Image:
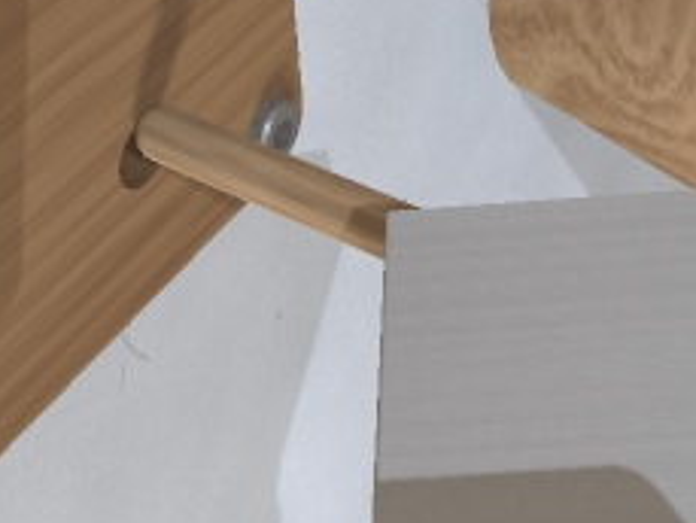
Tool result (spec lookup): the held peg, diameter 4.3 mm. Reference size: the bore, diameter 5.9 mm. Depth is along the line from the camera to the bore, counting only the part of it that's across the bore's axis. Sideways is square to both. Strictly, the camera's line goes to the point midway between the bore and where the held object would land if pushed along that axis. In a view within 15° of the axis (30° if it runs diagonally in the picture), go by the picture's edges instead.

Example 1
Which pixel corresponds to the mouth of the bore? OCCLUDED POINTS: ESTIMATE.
(143, 153)

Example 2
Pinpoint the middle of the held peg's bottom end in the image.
(142, 124)

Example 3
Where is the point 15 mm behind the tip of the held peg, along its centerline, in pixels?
(291, 187)

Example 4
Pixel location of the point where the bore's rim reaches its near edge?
(124, 145)

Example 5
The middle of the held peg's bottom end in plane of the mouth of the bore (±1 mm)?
yes

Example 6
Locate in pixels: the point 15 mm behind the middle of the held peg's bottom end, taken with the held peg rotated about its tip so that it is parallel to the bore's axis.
(291, 187)

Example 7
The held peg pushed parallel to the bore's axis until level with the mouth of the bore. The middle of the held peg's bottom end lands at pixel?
(141, 124)

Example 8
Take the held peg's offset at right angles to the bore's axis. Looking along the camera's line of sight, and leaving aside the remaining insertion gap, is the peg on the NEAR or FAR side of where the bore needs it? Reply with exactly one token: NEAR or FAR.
NEAR
